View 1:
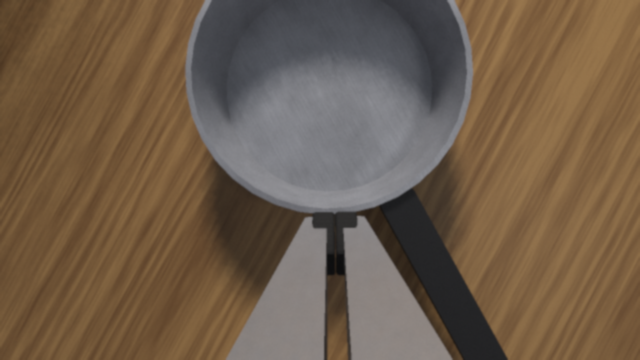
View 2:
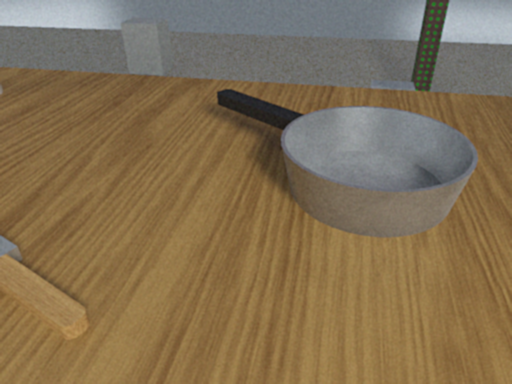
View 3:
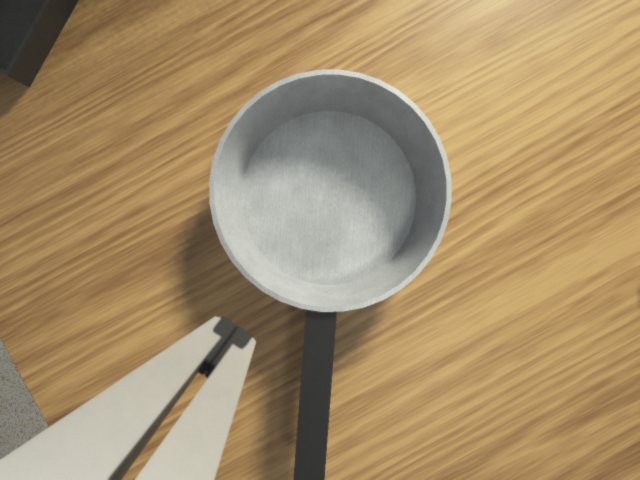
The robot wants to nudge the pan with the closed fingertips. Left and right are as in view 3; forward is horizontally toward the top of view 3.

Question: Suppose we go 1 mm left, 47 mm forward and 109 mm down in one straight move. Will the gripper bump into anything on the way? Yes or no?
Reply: No
